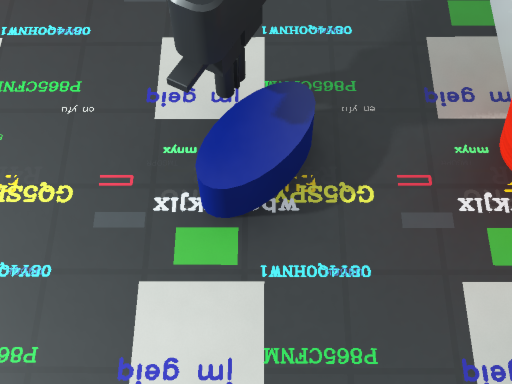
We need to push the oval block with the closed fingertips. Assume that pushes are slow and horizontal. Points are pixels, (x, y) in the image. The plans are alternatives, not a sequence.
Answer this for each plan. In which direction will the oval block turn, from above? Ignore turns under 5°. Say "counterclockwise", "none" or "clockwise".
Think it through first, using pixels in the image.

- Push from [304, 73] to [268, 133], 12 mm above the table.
Center of mass: [257, 149]
The line of the push goes through the center of mass.
That leaves almost no lever to turn it.
Answer: none

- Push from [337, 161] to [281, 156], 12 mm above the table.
Center of mass: [257, 149]
The line of the push goes through the center of mass.
That leaves almost no lever to turn it.
Answer: none

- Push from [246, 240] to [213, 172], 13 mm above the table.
Center of mass: [257, 149]
Looking along the push, its line passes 30 mm left of the center of mass.
Pushing on the left turns it clockwise.
Answer: clockwise

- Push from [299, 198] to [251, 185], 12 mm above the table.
Center of mass: [257, 149]
Looking along the push, its line passes 23 mm left of the center of mass.
Pushing on the left turns it clockwise.
Answer: clockwise

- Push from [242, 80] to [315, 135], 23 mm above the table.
Center of mass: [257, 149]
Looking along the push, its line passes 29 mm left of the center of mass.
Pushing on the left turns it clockwise.
Answer: clockwise

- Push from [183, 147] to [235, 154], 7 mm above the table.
Center of mass: [257, 149]
Looking along the push, its line passes 1 mm left of the center of mass.
That leaves almost no lever to turn it.
Answer: none
